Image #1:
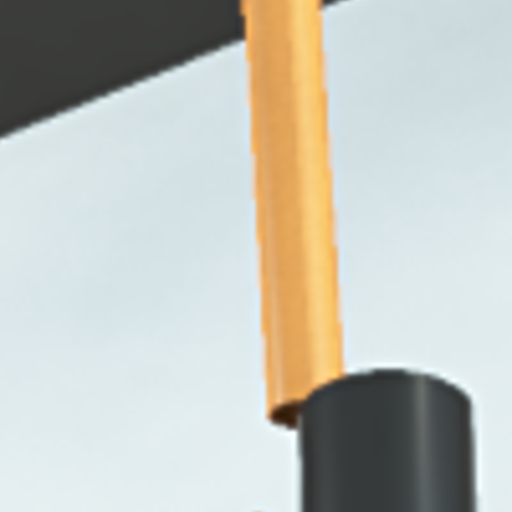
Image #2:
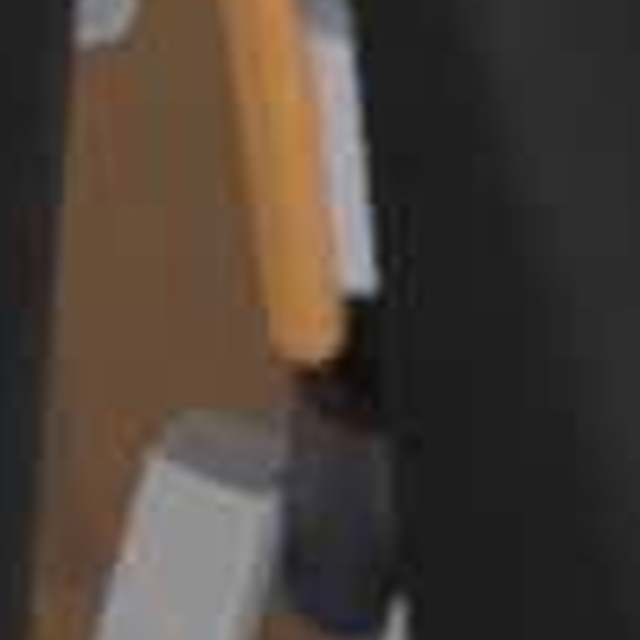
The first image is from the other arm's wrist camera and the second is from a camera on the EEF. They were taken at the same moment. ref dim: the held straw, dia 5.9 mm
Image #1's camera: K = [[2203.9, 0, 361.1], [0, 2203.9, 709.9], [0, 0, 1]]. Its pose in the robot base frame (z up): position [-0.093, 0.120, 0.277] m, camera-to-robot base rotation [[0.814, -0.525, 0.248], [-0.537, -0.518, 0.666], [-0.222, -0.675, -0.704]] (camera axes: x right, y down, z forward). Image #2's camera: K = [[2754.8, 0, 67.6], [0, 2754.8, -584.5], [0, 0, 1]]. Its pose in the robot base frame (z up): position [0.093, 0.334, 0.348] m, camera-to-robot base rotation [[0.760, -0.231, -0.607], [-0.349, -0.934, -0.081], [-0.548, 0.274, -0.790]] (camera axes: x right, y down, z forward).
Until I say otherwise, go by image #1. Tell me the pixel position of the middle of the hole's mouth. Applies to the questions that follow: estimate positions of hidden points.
[386, 415]
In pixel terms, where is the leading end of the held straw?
[307, 414]
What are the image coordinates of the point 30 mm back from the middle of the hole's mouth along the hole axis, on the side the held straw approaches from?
[378, 75]
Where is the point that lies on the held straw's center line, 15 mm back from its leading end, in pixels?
[295, 226]
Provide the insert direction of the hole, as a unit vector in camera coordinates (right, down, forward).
[0.01, 0.92, -0.38]
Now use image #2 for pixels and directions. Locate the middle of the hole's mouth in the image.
[371, 361]
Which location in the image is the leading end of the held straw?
[307, 326]
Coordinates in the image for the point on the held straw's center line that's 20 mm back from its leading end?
[294, 220]
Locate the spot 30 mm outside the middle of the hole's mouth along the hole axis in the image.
[392, 162]
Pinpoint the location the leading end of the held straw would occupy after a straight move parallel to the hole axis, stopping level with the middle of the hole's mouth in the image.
[307, 329]
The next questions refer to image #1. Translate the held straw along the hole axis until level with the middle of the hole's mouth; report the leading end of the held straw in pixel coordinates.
[307, 421]
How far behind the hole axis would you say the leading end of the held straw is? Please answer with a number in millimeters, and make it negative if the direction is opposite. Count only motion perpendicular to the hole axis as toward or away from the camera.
+1
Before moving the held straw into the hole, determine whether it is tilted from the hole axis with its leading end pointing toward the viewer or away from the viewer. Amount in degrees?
Away, 7°
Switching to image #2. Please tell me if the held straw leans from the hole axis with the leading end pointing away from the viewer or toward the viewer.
Away
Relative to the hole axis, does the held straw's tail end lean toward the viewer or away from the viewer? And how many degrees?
Toward, 6°
